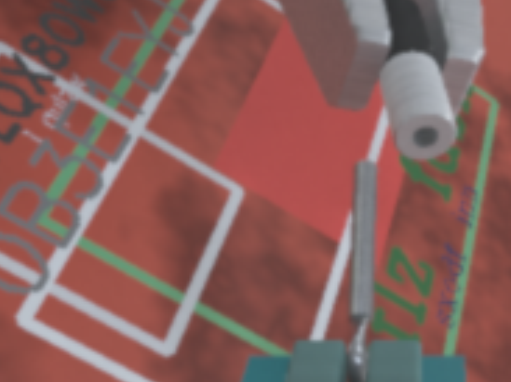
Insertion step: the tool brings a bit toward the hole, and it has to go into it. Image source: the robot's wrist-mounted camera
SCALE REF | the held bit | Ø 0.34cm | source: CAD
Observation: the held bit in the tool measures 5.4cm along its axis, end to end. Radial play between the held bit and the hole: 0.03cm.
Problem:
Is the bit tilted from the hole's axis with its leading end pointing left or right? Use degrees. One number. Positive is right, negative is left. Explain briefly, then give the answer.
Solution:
Leading end at (365, 165)
30 mm back along its center line: (358, 361)
If it were straight, that would be at (398, 327)
The difference has a component of 48.8 px left
At about 8.1 px/mm, that's 48.8 / 8.1 = 6.0 mm
Its back end leans asin(6.0 / 30) = 12° that way, so its leading end points right
Answer: 12

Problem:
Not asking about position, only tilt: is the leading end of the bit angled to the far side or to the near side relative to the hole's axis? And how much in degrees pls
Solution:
Near side, 12°
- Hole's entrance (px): (425, 137)
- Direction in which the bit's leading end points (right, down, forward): [0.00, -0.83, 0.56]
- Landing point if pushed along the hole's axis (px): (361, 144)
